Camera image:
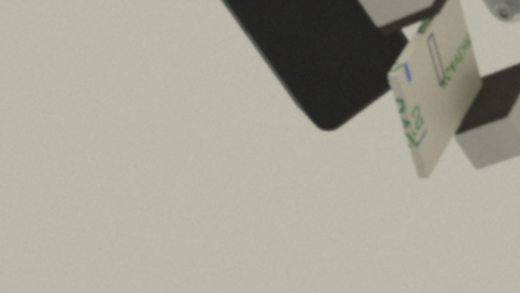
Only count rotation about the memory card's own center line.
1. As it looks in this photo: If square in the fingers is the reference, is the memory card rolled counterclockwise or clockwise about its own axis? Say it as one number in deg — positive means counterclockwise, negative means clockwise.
-20.1
